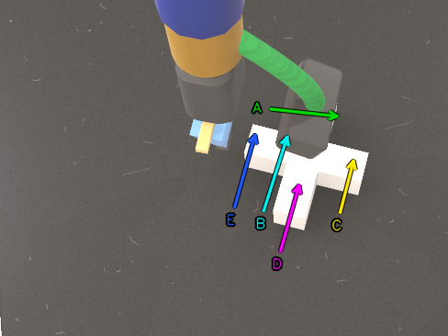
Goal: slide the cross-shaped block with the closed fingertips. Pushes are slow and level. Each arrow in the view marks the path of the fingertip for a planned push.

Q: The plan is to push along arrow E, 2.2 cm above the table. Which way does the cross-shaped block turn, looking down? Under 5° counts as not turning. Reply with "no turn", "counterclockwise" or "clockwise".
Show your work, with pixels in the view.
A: The push goes from (234, 207) to (254, 135).
In the view, it goes mostly up.
The center of mass is at (305, 160). Projected to the push's height, it's at (306, 156).
The push's line passes left of the center of mass.
Pushing up, left of the center of mass, turns it clockwise.
Answer: clockwise
